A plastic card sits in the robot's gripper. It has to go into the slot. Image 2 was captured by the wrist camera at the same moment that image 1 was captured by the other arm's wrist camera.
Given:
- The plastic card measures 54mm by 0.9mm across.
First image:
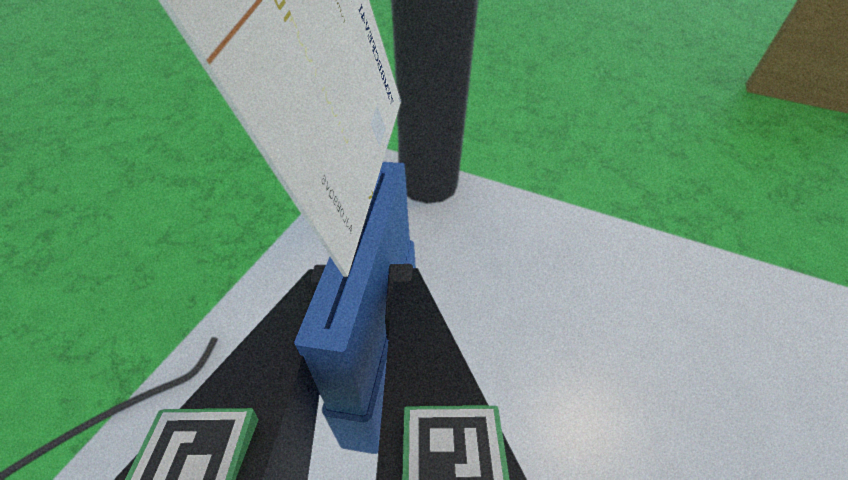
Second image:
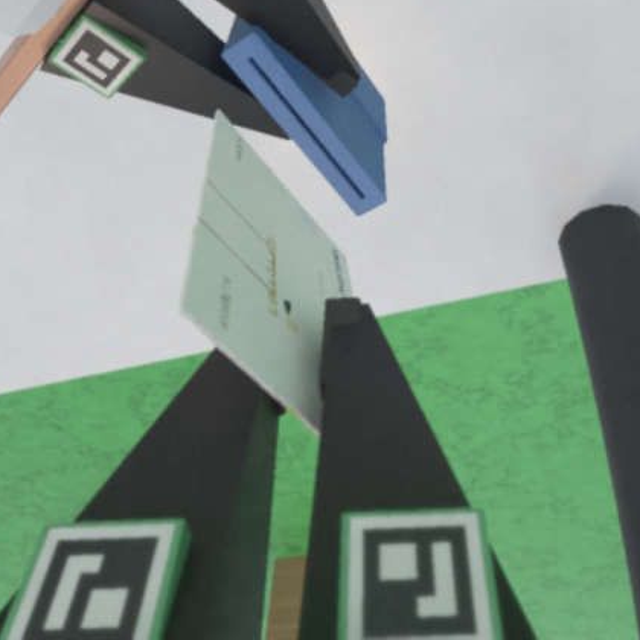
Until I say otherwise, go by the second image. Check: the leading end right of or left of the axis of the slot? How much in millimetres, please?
5.2 mm left
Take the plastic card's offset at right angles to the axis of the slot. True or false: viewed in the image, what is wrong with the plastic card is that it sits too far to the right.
False
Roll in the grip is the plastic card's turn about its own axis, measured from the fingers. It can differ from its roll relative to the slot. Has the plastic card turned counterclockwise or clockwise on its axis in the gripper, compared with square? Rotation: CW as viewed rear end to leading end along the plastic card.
counterclockwise
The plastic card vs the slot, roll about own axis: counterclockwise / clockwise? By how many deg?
0°
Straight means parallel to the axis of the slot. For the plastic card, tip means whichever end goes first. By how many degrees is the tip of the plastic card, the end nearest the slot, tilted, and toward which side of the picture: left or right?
5° to the left
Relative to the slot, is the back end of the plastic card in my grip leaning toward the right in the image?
Yes
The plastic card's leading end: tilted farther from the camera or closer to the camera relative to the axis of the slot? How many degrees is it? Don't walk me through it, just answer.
11° farther
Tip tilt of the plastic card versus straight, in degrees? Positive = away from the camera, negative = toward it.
+11°
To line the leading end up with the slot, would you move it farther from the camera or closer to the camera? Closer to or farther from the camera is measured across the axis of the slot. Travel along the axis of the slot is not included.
closer
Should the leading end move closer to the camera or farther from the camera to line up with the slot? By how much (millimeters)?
4.8 mm closer
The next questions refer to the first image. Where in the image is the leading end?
(377,174)
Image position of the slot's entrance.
(359,237)
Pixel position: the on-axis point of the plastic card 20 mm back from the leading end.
(343,96)
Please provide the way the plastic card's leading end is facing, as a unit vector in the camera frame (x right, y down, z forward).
[0.23, 0.62, 0.75]
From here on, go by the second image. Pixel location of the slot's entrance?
(311,134)
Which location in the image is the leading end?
(286,189)
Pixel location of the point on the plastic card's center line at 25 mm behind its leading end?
(288,234)
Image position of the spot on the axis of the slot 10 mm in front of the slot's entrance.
(309,153)
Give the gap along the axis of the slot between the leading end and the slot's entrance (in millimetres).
21.5
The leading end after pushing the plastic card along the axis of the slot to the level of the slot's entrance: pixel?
(291,146)
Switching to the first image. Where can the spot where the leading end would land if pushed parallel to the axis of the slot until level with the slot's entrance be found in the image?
(386,240)
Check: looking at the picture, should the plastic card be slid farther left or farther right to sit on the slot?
Farther left
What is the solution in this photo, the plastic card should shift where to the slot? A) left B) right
A
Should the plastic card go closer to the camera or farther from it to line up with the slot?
Farther
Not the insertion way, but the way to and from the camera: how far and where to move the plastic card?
2.6 mm farther from the camera
